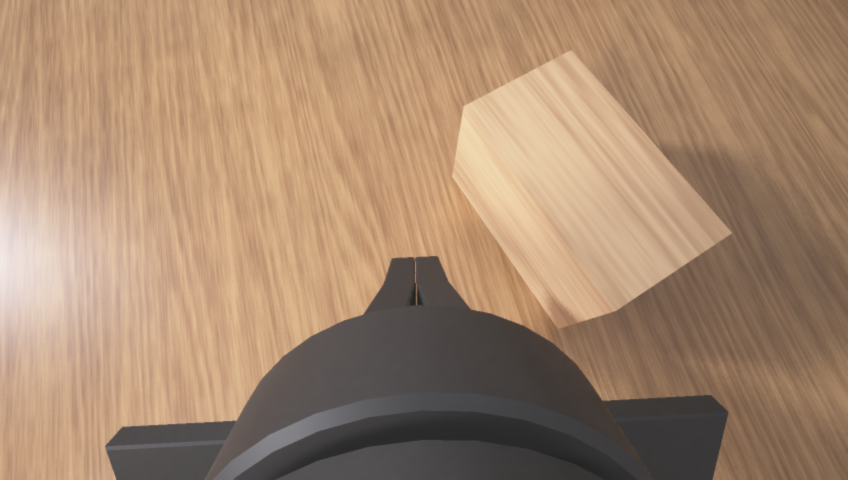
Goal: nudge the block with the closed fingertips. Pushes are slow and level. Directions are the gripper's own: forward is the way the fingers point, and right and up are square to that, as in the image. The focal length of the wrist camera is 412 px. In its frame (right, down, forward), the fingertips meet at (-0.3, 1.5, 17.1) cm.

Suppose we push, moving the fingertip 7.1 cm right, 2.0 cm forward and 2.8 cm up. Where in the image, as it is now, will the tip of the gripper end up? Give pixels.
(571, 192)

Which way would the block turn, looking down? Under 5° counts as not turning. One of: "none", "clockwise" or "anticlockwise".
none

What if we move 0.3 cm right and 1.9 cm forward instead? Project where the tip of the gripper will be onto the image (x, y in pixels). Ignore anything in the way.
(422, 261)

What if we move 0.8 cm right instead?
(434, 276)

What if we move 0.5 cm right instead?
(427, 276)

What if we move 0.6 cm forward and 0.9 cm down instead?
(416, 290)

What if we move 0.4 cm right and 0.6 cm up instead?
(424, 263)

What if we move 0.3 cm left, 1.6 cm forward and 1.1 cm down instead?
(409, 285)
